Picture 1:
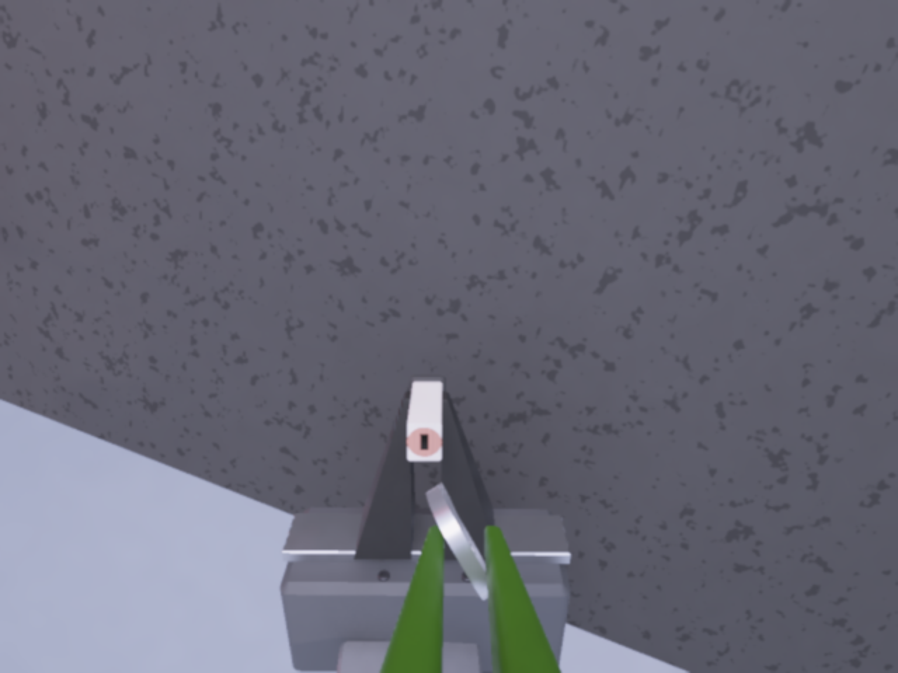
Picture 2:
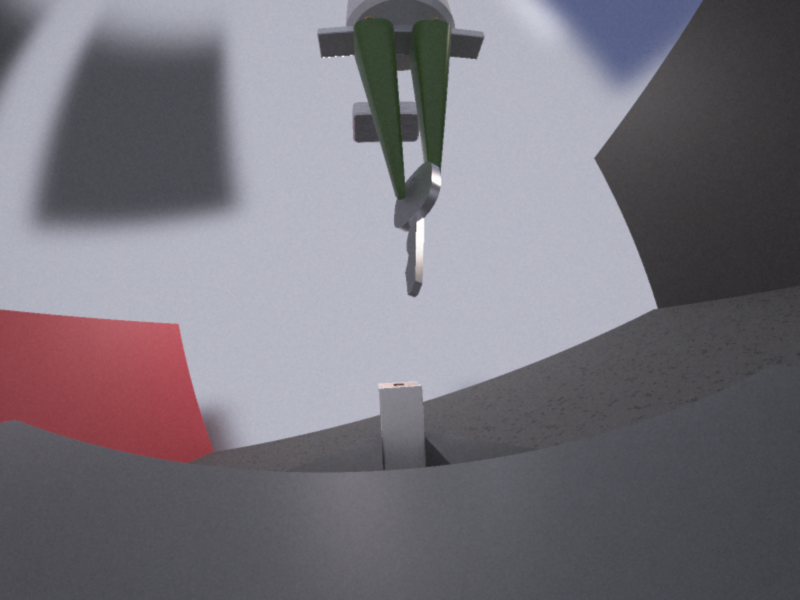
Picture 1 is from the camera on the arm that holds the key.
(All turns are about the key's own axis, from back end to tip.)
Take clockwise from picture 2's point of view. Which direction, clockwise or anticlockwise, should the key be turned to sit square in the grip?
Anticlockwise

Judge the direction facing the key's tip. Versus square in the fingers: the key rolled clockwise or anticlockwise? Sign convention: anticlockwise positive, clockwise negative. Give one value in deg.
-30
